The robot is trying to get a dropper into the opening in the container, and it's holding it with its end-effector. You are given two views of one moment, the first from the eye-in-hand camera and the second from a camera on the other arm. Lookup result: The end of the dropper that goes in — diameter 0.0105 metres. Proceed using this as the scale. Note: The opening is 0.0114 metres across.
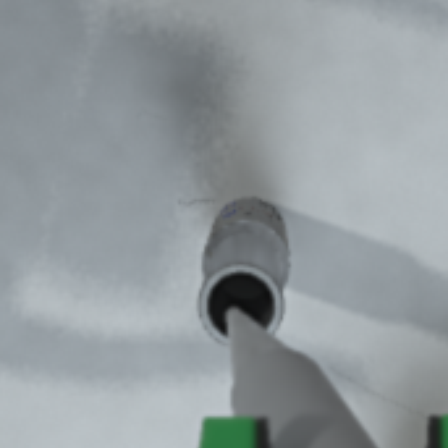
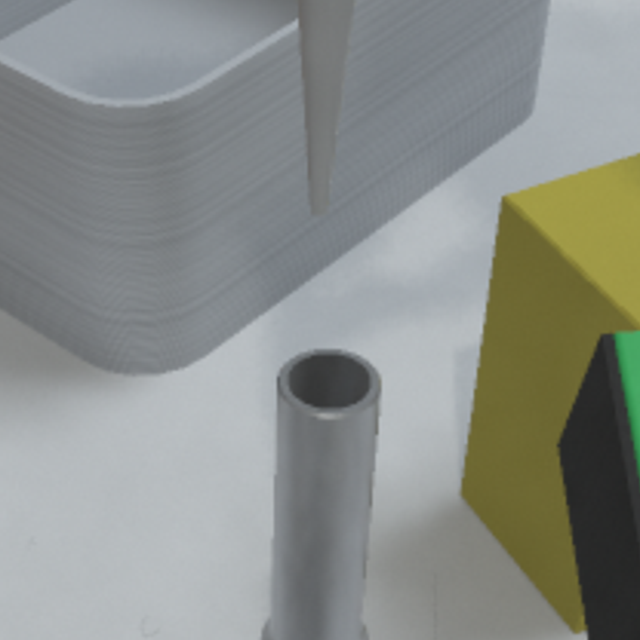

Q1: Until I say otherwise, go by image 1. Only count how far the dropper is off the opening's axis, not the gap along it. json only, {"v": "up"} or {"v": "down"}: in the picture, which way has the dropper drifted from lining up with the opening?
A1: {"v": "up"}
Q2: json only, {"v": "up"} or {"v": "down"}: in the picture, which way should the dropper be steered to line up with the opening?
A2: {"v": "down"}
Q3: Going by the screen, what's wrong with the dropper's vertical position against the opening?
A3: It's high
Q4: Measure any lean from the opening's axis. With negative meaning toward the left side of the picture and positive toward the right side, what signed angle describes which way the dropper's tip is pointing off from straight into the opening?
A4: -7°
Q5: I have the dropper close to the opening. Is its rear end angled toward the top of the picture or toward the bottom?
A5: Bottom
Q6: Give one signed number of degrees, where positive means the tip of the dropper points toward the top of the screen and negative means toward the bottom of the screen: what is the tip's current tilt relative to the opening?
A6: 2
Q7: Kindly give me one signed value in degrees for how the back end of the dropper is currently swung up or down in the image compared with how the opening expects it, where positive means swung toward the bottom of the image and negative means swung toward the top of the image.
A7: +2°
